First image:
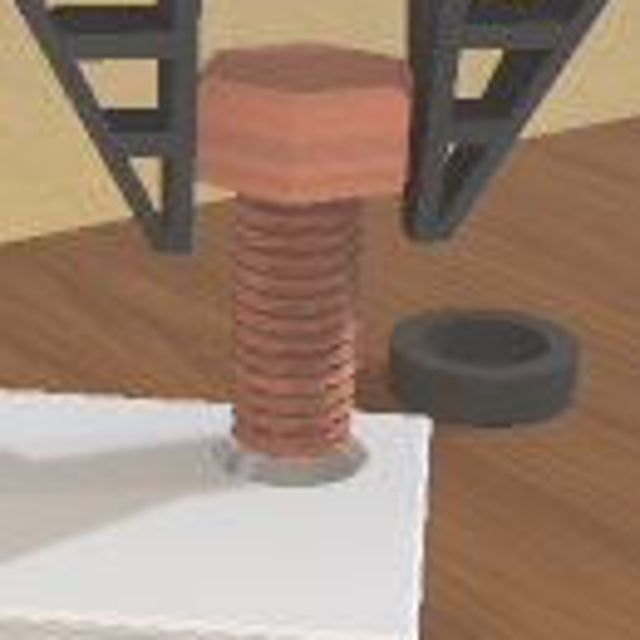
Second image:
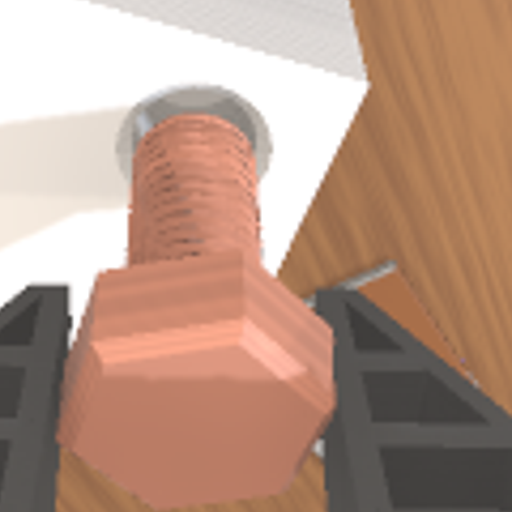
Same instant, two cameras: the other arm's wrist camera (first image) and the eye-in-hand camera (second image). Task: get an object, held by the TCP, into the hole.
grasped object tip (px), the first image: (291, 435)
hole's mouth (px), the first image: (290, 453)
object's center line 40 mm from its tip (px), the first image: (303, 121)
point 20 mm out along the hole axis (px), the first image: (295, 305)
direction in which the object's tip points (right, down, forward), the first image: [-0.02, 0.84, 0.55]
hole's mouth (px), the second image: (194, 151)
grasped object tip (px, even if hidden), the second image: (194, 162)
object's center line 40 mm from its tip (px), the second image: (195, 387)
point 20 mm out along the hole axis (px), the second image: (194, 247)
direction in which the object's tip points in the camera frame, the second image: [0.01, -0.66, 0.75]
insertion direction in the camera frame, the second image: [0.01, -0.66, 0.75]
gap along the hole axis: 2.6 mm
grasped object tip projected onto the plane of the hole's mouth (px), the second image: (194, 151)
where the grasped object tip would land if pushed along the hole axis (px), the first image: (290, 453)
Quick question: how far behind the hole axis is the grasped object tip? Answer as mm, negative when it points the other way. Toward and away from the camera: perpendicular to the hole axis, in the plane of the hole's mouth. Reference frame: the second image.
0.0
